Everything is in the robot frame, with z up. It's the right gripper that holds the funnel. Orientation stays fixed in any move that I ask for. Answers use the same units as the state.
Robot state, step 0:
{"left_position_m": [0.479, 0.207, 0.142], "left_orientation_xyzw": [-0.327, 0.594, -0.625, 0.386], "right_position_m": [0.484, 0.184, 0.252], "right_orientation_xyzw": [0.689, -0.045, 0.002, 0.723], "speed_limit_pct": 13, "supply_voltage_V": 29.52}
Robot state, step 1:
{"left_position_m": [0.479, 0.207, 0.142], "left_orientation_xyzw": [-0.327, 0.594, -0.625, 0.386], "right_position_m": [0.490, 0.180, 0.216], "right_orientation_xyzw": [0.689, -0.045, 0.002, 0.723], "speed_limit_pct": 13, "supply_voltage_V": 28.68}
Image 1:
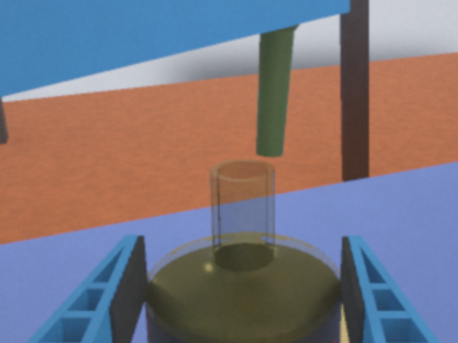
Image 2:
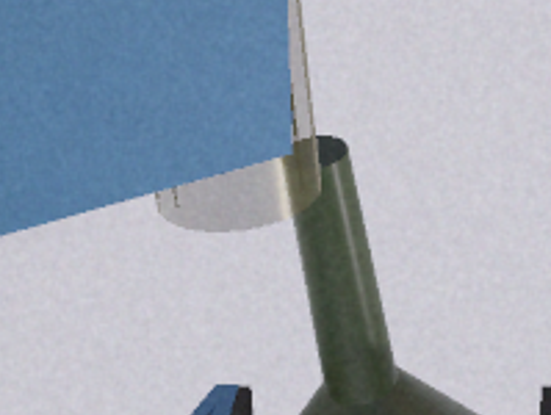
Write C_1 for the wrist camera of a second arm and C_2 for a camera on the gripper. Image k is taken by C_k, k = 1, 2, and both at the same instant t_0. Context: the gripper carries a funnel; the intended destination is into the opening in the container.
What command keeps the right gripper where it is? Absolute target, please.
[0.490, 0.180, 0.216]
